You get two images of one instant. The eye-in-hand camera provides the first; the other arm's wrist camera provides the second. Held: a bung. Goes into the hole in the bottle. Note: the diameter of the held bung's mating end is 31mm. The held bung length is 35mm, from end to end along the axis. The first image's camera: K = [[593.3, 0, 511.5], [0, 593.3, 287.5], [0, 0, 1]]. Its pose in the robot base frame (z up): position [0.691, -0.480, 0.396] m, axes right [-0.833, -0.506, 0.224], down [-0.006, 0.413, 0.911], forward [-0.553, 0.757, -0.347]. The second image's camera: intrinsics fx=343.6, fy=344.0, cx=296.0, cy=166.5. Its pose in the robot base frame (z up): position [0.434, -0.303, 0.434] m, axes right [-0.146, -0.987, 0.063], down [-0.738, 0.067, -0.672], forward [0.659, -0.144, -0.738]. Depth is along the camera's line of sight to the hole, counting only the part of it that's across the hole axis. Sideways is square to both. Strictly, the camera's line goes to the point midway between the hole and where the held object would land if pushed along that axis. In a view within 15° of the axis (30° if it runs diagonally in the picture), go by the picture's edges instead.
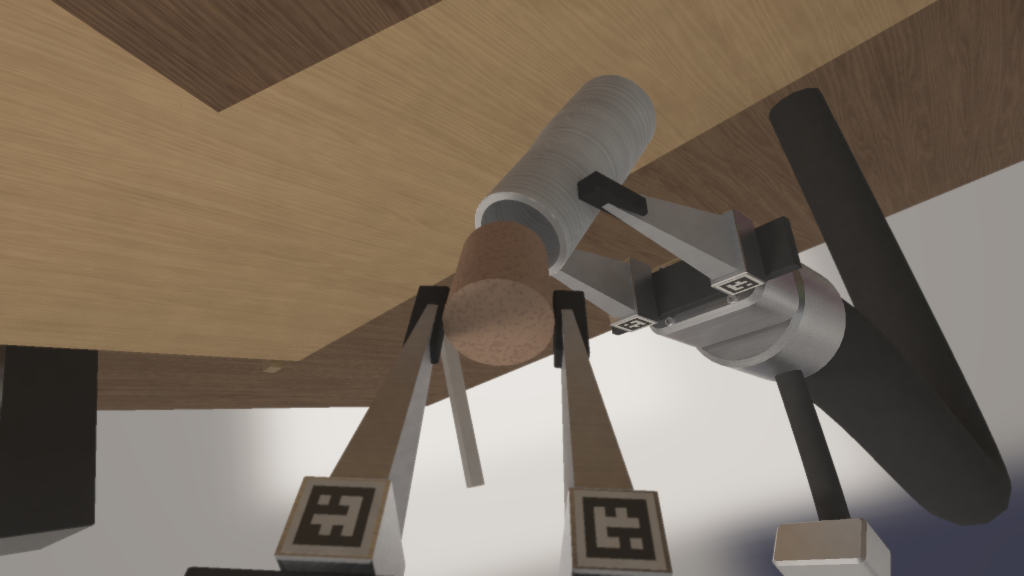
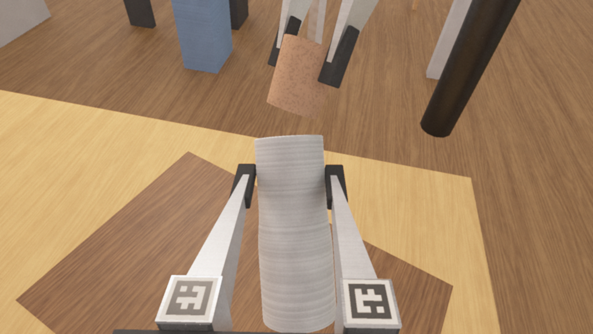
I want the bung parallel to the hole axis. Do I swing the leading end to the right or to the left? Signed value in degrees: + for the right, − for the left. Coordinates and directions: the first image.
+17
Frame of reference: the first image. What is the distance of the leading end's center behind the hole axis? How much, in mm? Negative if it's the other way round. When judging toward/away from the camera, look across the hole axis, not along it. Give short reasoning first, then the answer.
The first image: leading end at (504, 258), hole at (519, 237)
The second image: leading end at (291, 110), hole at (288, 137)
Let g be the gap along the axis, d the offset away from the first image's camera, and s the offset to the right in the first image
s ≈ 0.3 mm
In the first image it looks 8.8 mm out along the axis: 0.72 g + 0.7 d = 8.8
In the second image it looks 2.9 mm across the axis (right is positive): -0.97 d + 0.24 s = 2.9
Solving: g = 15.1 mm, d = -2.9 mm
Answer: -2.9
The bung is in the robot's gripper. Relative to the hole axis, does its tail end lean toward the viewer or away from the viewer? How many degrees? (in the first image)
20° toward
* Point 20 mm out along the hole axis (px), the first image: (493, 271)
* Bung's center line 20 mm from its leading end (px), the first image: (501, 293)
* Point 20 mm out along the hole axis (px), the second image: (286, 101)
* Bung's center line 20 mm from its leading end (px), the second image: (304, 74)
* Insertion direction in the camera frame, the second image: [0.06, 1.00, 0.03]
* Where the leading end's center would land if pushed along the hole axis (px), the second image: (293, 137)
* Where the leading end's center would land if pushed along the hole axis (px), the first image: (523, 233)
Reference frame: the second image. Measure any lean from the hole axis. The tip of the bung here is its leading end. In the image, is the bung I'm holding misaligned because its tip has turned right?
No
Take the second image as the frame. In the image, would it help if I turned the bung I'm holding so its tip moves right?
Yes
